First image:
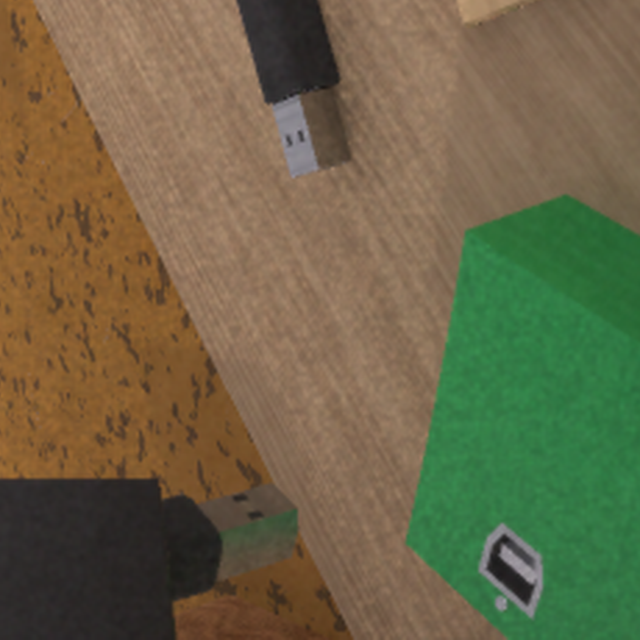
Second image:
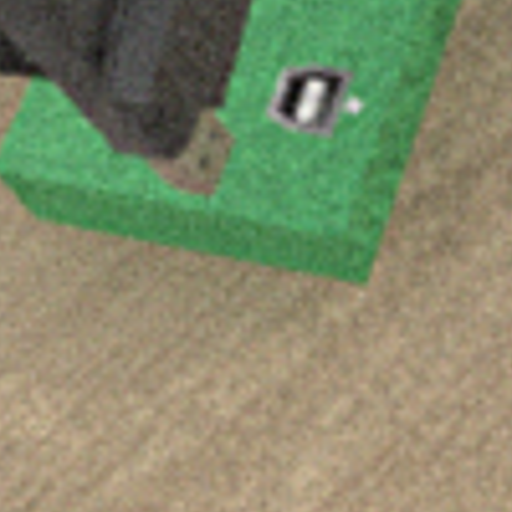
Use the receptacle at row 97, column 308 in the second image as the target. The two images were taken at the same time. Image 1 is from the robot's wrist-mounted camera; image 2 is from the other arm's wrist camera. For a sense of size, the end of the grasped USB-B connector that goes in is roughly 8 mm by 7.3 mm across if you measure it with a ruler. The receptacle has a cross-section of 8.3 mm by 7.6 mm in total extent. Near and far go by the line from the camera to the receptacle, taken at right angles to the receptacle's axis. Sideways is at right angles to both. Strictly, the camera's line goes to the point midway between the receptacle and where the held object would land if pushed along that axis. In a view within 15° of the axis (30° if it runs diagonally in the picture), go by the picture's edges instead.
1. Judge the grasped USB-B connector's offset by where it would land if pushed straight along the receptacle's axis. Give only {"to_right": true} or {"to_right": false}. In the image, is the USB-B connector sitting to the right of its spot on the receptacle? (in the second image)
{"to_right": false}
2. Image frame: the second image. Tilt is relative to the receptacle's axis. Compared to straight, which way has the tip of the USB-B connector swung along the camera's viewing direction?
Toward the camera
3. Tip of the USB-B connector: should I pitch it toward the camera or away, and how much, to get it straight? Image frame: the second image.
Away, 3.5°
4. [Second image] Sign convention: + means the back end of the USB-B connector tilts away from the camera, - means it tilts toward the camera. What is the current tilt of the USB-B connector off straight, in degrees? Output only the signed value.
+3.5
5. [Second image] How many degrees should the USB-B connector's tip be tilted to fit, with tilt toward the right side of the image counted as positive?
-4.2°
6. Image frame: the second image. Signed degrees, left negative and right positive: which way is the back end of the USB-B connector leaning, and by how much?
-4.2°
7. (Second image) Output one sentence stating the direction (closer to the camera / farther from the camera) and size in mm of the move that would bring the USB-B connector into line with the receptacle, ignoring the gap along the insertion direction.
Move it 13.7 mm farther from the camera.
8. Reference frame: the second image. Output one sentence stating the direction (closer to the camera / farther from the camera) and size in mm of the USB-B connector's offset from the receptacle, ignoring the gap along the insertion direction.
The USB-B connector is 13.7 mm closer to the camera.
